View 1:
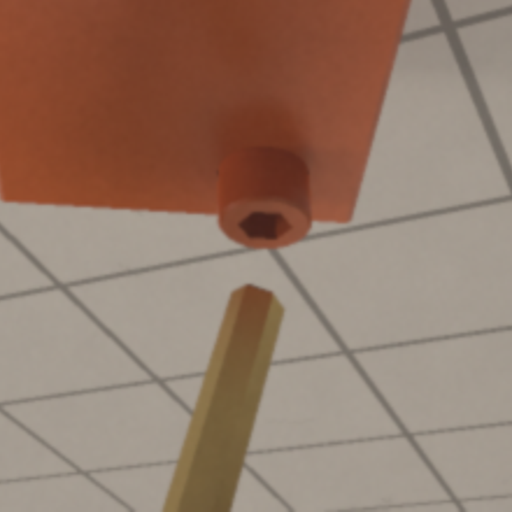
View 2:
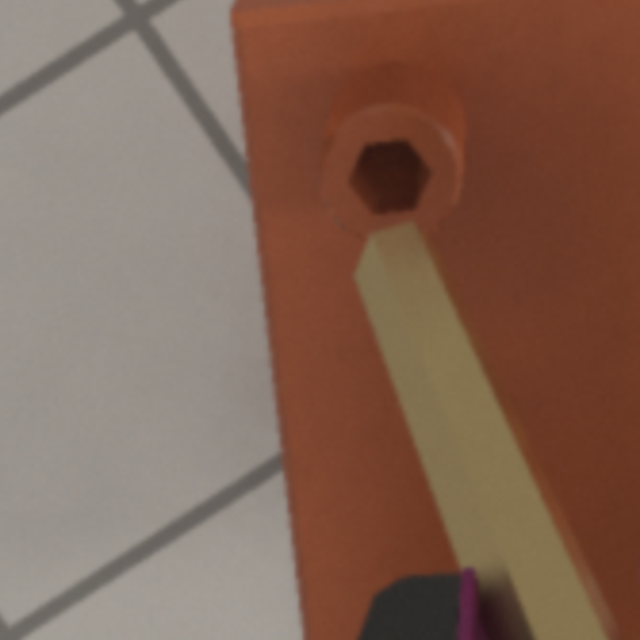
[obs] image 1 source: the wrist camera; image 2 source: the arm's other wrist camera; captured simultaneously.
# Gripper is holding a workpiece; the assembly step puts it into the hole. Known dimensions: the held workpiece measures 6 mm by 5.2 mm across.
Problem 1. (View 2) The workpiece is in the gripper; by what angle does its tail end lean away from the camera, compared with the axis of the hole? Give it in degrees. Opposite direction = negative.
-6
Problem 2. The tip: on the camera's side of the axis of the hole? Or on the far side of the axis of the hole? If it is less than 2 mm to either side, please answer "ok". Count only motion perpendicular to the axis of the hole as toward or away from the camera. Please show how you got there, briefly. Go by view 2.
View 2: tip at (395, 260), hole at (389, 177)
View 1: tip at (259, 297), hole at (264, 225)
Let g be the gap along the axis, d the offset away from view 2's camera, and s the offset to the right in view 2
s ≈ 1.2 mm
In view 2 it looks 5.2 mm out along the axis: 0.49 g + 0.87 d - 0.01 s = 5.2
In view 1 it looks 7.4 mm out along the axis: 0.85 g - 0.5 d - 0.18 s = 7.4
Solving: g = 9.4 mm, d = 0.7 mm
Final answer: ok
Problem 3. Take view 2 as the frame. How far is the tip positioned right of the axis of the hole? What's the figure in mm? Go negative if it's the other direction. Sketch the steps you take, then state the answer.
Tip at (395, 260), hole at (389, 177)
Gap along the axis ≈ 9.4 mm
Pushed straight in, it lands at (404, 187)
Its miss has a component of 15.8 px right
Scale that way ≈ 13.18 px/mm
Offset = 15.8 / 13.18 = 1.2 mm
Final answer: 1.2
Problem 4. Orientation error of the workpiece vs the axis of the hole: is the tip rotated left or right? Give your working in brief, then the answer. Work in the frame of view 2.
Tip at (395, 260)
30 mm back along its center line: (517, 551)
If it were straight, that would be at (353, 607)
The difference has a component of 156.2 px right
At about 19.38 px/mm, that's 156.2 / 19.38 = 8.1 mm
Its tail end leans asin(8.1 / 30) = 16° that way, so its tip points left
Final answer: left
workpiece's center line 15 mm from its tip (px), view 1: (218, 435)
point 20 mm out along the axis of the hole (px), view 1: (270, 401)
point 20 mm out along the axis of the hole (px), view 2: (366, 347)
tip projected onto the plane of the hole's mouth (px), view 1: (257, 220)
